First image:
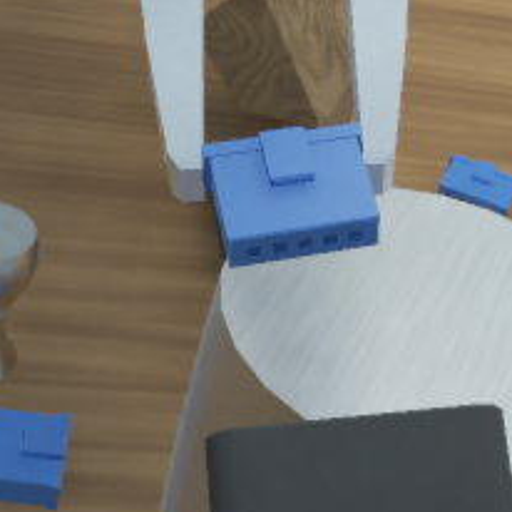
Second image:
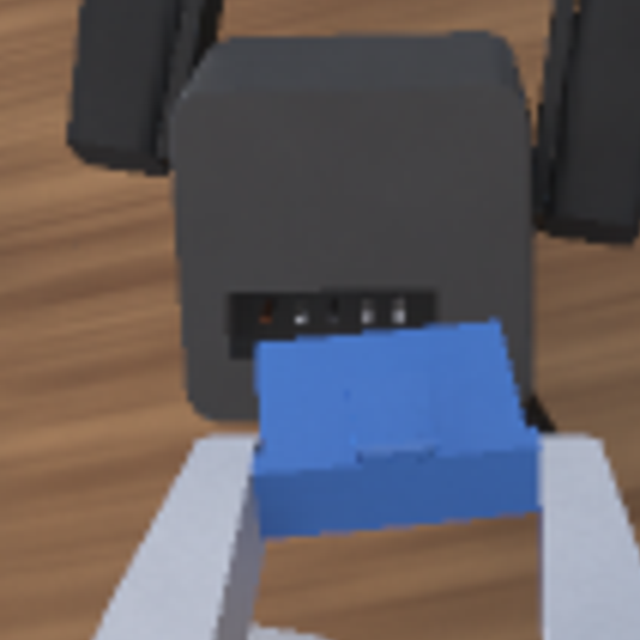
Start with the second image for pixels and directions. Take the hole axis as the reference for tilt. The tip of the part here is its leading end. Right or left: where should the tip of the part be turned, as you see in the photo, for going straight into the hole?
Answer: right

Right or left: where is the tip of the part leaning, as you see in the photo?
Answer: left

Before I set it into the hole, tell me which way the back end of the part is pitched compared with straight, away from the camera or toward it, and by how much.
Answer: Away from the camera by 17°

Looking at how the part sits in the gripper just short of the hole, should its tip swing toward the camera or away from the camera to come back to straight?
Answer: Its tip should swing 17° away from the camera.

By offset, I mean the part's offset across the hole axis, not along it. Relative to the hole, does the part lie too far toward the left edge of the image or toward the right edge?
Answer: It lies too far toward the right edge.

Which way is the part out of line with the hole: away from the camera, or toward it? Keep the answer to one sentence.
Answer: It is out of line toward the camera.
